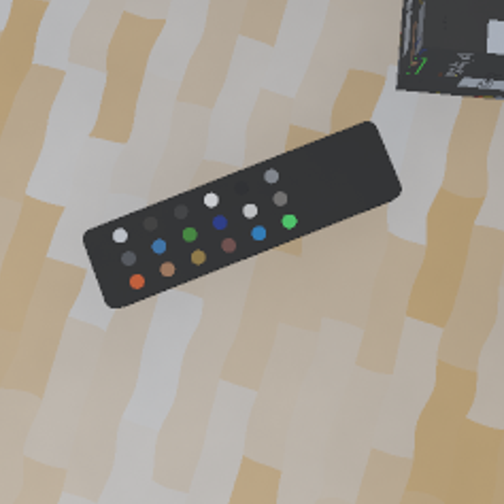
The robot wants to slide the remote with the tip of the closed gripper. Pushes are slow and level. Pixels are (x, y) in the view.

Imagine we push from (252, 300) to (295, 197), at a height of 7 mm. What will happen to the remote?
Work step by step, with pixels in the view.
In the view, it goes mostly up.
The center of mass is at (243, 214).
The push's line passes right of the center of mass.
Pushing up, right of the center of mass, turns it counterclockwise.
Answer: It slides, and turns counterclockwise by about 15° (seen from above).
